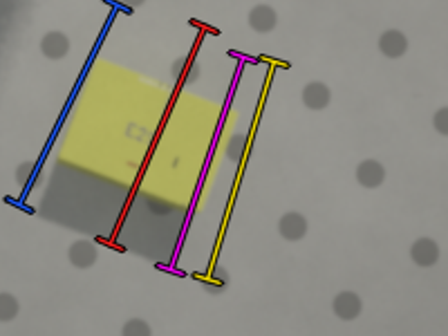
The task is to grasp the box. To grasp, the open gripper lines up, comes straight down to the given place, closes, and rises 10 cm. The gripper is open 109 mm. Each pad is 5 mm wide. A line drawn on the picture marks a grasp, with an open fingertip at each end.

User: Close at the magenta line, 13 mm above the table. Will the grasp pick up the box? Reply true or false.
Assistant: true
